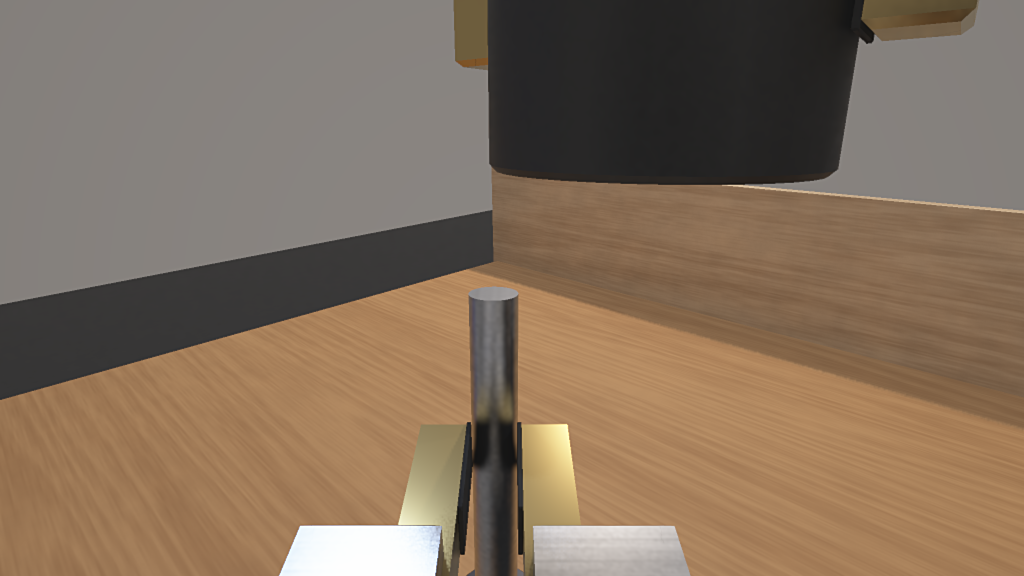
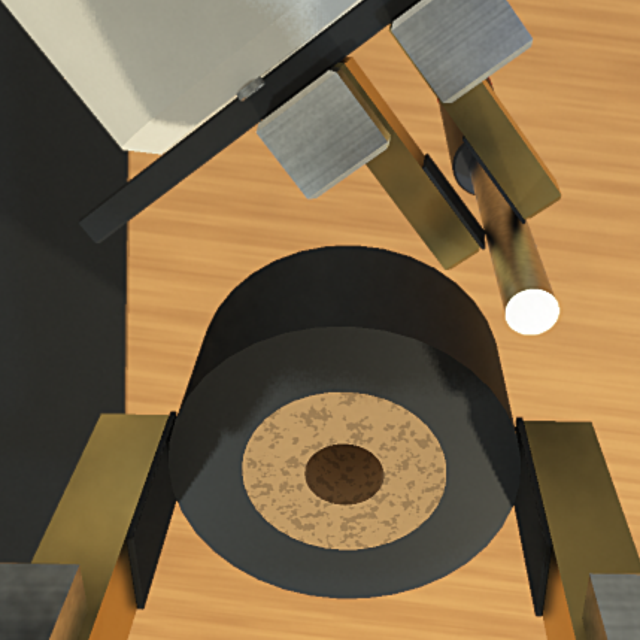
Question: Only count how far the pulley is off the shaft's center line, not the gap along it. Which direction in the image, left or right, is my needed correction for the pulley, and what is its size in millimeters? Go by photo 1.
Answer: Left, 21.9 mm
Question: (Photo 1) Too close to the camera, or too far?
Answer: Too close.
